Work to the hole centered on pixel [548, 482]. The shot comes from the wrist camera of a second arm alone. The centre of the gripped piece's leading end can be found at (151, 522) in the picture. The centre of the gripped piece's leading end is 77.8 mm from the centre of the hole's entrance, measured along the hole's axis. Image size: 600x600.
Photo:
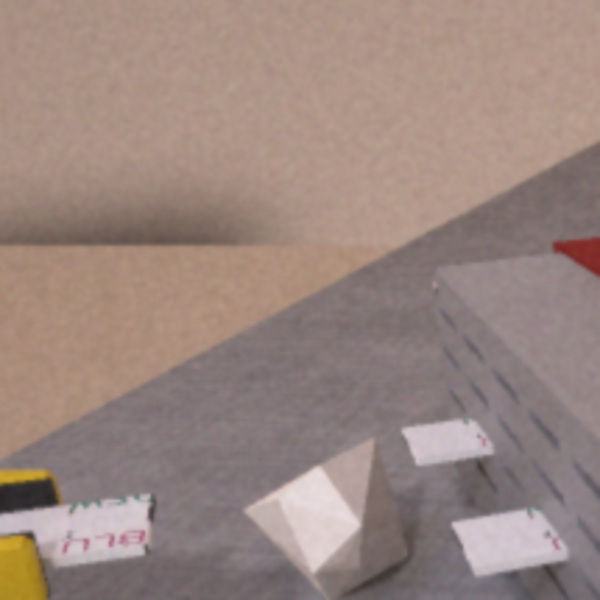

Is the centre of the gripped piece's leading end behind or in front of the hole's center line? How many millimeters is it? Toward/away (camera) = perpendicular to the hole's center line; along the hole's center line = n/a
Unclear from this view: probably between 8.0 mm in front and 4.0 mm behind. I'd look again from closer, or from another side.
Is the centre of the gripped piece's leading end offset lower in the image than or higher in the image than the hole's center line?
higher
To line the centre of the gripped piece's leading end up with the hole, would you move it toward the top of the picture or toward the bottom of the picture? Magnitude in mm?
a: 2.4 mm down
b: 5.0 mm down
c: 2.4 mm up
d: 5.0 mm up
b
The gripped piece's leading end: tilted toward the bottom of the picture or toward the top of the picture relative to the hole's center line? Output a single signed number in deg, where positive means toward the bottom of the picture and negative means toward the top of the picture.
+1
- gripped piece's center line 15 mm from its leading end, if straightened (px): (68, 536)
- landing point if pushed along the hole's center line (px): (542, 458)
